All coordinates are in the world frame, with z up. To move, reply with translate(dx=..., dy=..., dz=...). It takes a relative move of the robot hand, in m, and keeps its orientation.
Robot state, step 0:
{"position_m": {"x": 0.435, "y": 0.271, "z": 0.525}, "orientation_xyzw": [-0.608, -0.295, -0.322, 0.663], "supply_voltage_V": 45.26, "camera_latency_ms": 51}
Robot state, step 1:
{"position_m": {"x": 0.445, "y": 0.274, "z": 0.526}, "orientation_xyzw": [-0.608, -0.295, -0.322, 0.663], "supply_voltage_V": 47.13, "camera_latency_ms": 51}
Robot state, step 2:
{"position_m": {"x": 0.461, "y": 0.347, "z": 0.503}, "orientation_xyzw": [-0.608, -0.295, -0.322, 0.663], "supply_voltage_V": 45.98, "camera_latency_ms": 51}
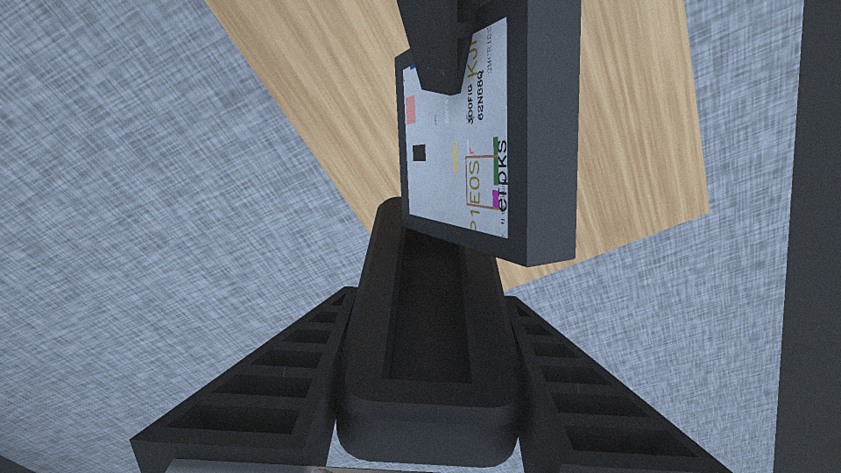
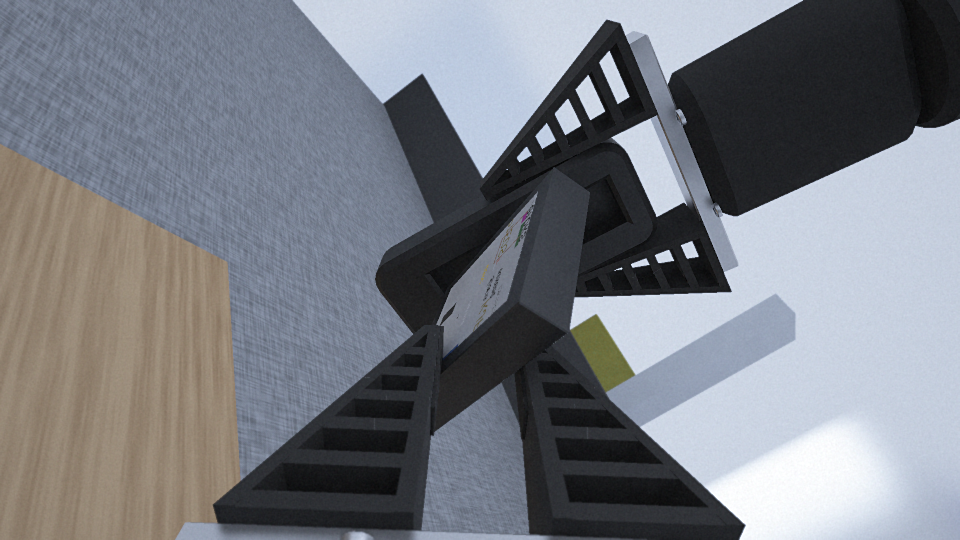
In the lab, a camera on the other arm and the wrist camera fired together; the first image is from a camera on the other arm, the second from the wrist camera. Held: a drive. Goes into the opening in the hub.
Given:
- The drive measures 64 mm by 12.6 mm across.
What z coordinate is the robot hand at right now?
0.503 m
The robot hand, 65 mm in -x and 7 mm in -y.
translate(dx=-0.065, dy=-0.007, dz=0.000)
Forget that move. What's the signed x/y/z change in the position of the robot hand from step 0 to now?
{"x": 0.026, "y": 0.076, "z": -0.022}
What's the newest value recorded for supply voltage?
45.98 V
